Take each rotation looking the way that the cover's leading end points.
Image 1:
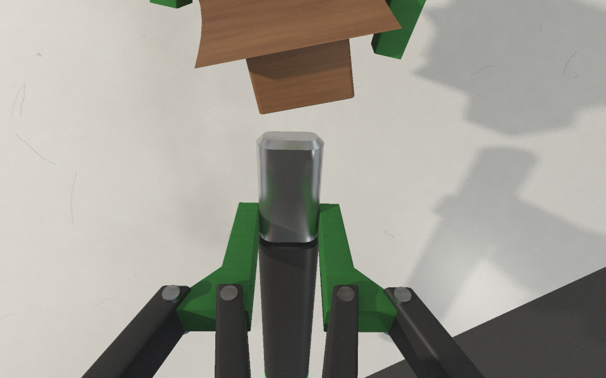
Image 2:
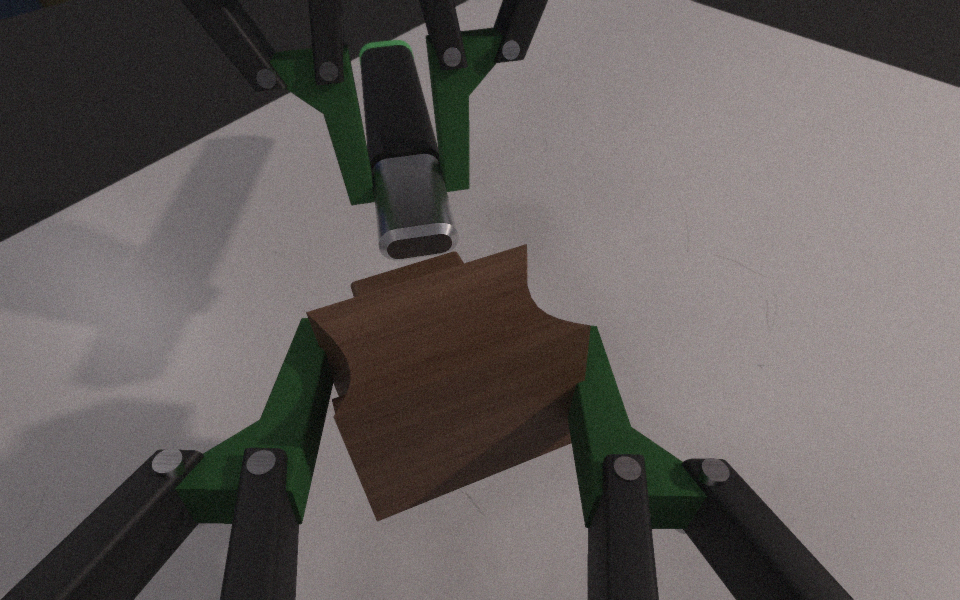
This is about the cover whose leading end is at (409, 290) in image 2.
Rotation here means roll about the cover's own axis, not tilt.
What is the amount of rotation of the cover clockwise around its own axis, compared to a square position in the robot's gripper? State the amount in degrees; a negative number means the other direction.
-7

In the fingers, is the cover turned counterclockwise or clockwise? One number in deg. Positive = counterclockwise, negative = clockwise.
7
